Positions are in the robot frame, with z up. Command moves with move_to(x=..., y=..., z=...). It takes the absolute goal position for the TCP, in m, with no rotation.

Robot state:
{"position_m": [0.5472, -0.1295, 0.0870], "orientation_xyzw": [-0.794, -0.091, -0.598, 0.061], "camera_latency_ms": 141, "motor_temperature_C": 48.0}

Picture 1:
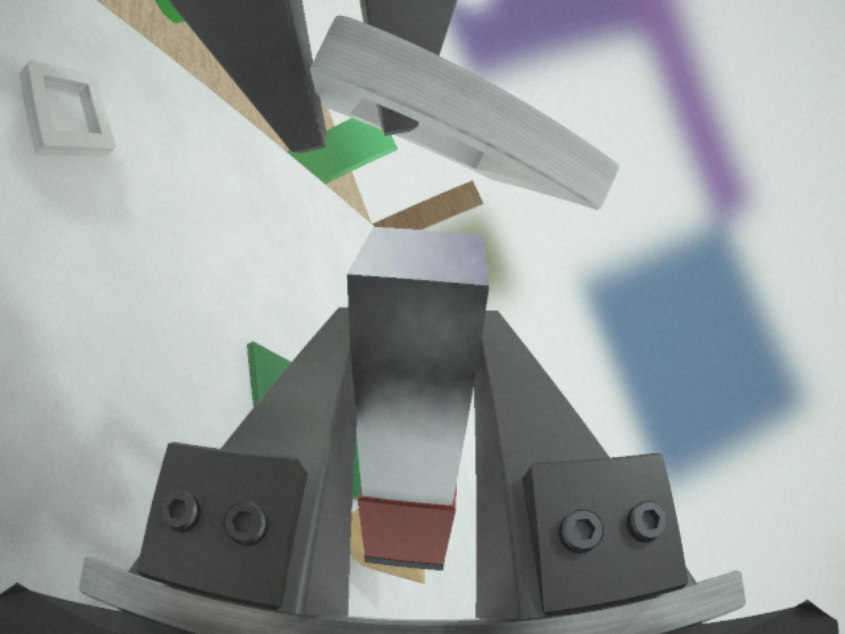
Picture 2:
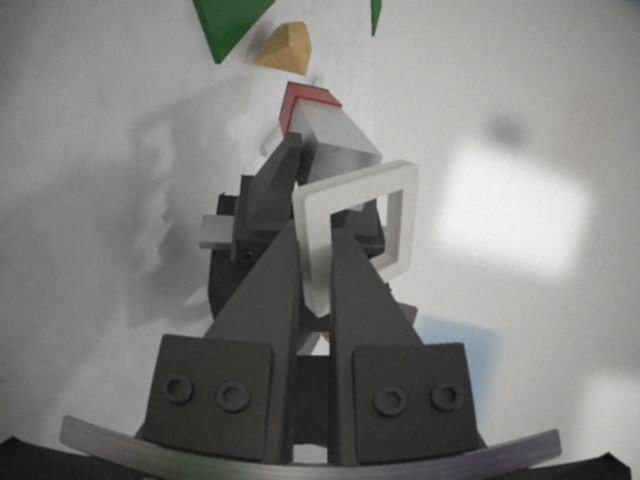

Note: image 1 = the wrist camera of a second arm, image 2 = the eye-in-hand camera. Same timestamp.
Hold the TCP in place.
move_to(x=0.5472, y=-0.1295, z=0.0870)
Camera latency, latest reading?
141 ms
